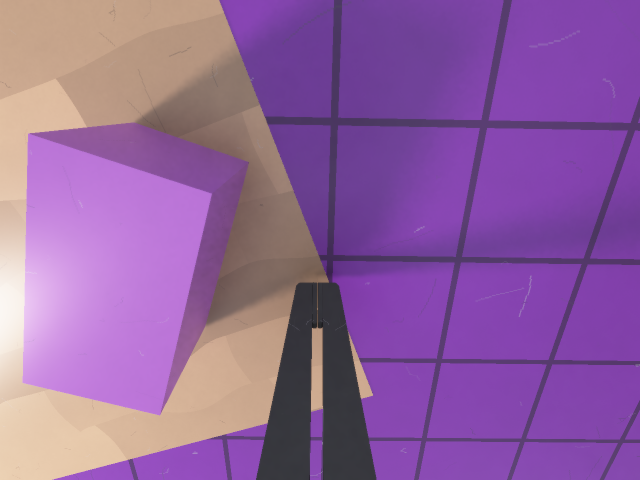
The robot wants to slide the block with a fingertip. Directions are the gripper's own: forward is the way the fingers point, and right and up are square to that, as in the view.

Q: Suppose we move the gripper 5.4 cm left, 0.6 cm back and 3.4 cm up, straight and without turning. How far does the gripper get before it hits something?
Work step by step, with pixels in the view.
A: Path of the gripper's tip: [317, 284] to [145, 241]
Height above the table: 0.5 cm to 2.6 cm
After 3.4 cm, a finger hits the block at [211, 264].
Answer: About 3.4 cm
